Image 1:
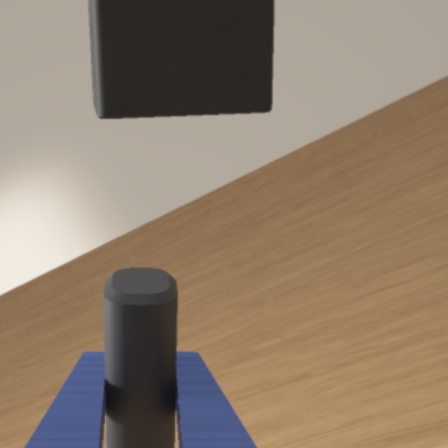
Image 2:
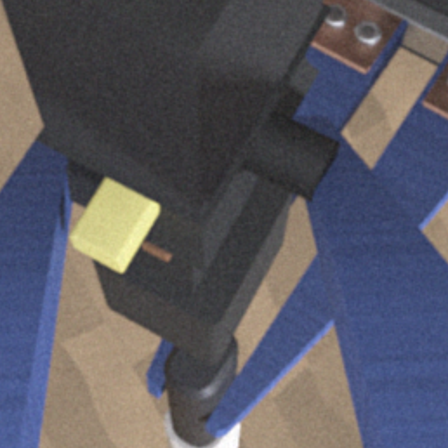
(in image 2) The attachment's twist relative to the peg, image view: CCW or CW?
CCW
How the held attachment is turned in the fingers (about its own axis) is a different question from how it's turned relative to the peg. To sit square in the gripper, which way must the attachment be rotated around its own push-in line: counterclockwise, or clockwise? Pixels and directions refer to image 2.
It must be rotated counterclockwise, by 32 degrees.
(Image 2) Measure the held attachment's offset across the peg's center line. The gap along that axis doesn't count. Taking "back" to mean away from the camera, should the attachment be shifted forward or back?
forward
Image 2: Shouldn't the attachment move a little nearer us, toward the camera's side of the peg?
Yes
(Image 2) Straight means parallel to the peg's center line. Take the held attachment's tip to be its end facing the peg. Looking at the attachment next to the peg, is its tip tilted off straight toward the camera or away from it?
Its tip is tilted off away from the camera.
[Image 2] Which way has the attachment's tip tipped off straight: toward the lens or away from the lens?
Away from the lens, by 3°.
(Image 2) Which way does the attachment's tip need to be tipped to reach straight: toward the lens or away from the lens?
Toward the lens, by 3°.
